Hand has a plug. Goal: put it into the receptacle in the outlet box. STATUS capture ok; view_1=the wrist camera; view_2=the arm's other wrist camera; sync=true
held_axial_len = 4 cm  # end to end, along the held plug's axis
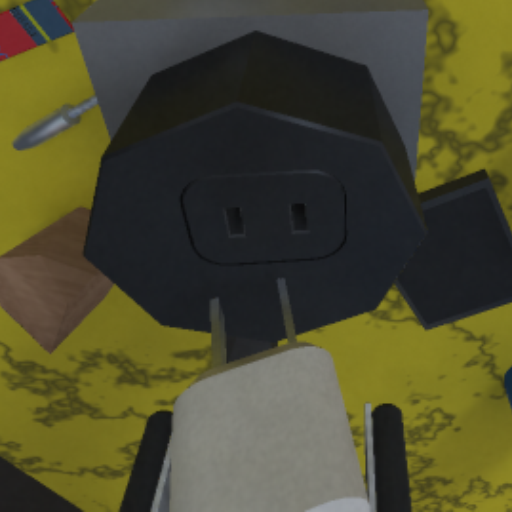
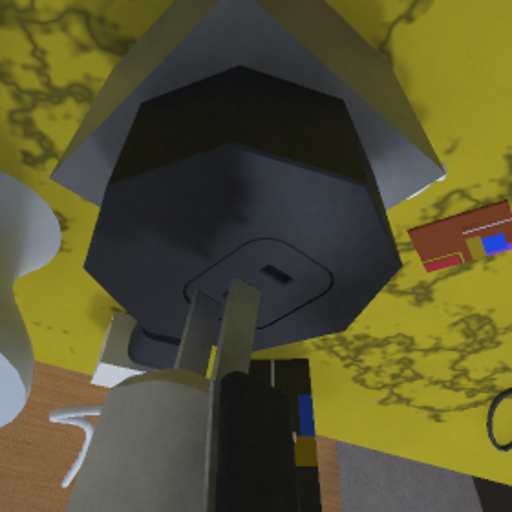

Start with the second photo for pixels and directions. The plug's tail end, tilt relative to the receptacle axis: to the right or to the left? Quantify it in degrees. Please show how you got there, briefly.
Tip at (226, 290)
30 mm back along its center line: (183, 494)
If it were straight, that would be at (211, 489)
The difference has a component of 30.4 px to the left
At about 6.9 px/mm, that's 30.4 / 6.9 = 4.4 mm
Its tail end leans asin(4.4 / 30) = 8° that way, so its tip points to the right
Final answer: left, 8°
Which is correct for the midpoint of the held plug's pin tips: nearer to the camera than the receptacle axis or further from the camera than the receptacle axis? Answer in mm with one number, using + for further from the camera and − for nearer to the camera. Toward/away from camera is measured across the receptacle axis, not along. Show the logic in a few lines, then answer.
The second photo: tip at (226, 290), receptacle at (257, 287)
The first photo: tip at (250, 296), receptacle at (267, 220)
Let g be the gap along the axis, d the offset away from the second photo's camera, and s the offset to the right in the second photo
s ≈ -6.6 mm
In the second photo it looks 0.5 mm out along the axis: 0.84 g + 0.55 d + 0.02 s = 0.5
In the first photo it looks 14.1 mm out along the axis: 0.75 g - 0.52 d - 0.41 s = 14.1
Solving: g = 7.8 mm, d = -10.7 mm
Final answer: -10.7
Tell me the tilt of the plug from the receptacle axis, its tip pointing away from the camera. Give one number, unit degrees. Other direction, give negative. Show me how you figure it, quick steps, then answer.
If it were straight, the plug would be seen about 57° from end-on
It's seen about 68° from end-on
Its tail end leans 68 - 57 = 11° further from the camera, so its tip points nearer to the camera
Final answer: -11
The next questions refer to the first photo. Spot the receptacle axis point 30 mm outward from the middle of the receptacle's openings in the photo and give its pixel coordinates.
(247, 390)
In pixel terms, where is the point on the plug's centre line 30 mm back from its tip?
(272, 488)
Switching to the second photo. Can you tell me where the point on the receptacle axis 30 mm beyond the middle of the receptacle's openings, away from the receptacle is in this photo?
(256, 453)
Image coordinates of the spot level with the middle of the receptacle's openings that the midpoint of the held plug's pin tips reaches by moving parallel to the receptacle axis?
(228, 256)
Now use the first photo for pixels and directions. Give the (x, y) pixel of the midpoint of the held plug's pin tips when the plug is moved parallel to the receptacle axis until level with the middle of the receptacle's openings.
(254, 262)
